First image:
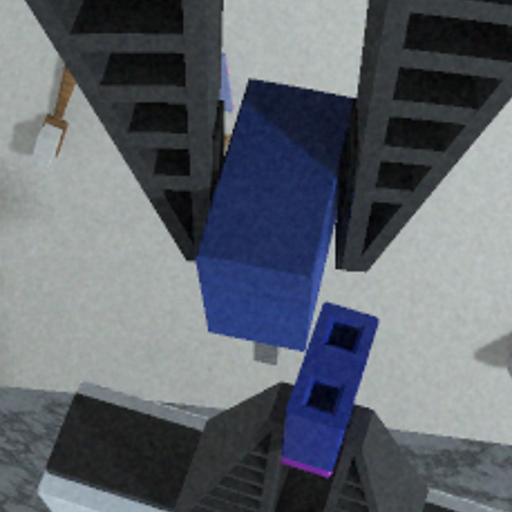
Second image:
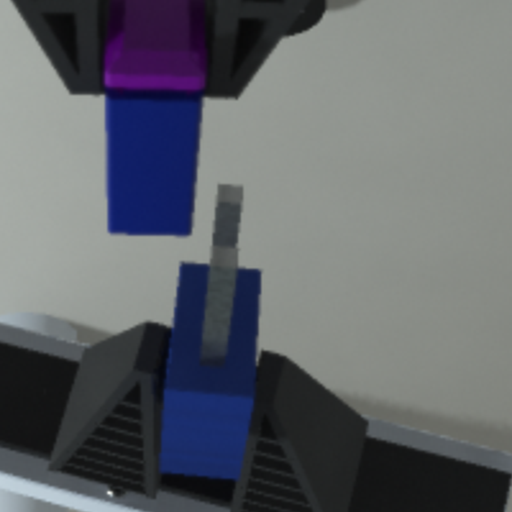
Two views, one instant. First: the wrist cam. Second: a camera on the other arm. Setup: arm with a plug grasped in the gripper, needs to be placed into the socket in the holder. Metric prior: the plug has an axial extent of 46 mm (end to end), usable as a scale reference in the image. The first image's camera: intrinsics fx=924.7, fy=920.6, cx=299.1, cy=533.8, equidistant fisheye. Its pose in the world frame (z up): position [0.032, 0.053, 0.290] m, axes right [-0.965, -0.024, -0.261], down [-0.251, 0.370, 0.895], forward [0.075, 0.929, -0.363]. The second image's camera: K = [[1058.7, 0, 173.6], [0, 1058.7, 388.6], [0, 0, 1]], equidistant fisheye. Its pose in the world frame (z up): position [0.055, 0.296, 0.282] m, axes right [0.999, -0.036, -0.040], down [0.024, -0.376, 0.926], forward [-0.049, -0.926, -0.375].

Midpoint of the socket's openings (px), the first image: (333, 363)
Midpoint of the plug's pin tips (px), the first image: (276, 318)
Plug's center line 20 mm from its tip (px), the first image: (277, 265)
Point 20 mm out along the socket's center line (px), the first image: (346, 309)
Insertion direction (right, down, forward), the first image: [-0.06, 0.23, 0.97]
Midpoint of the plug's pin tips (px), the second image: (227, 224)
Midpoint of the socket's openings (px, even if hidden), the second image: (151, 166)
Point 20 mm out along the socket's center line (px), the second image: (148, 259)
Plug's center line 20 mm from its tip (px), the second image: (216, 317)
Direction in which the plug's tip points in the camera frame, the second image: [0.04, -0.57, -0.82]
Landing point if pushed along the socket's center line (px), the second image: (234, 170)
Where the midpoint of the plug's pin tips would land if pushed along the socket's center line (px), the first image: (274, 347)

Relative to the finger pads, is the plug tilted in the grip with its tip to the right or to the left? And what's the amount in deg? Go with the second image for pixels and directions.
1° left

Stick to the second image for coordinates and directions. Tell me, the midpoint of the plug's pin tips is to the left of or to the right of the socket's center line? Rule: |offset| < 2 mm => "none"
Right

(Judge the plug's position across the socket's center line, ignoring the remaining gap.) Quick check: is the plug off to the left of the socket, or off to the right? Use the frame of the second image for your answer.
It's off to the right.

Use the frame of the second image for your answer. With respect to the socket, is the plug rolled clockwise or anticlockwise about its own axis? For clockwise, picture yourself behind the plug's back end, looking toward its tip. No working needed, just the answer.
Anticlockwise

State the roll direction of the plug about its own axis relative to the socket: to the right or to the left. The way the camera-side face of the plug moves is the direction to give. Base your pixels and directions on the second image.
Left

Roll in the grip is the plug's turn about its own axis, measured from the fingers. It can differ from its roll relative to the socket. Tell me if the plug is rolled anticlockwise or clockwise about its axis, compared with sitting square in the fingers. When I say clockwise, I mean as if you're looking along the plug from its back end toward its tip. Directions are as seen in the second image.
Clockwise

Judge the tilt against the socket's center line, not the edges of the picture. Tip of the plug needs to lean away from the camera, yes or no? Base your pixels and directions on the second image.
No

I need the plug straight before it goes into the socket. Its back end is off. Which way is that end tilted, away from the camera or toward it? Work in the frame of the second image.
Toward the camera.
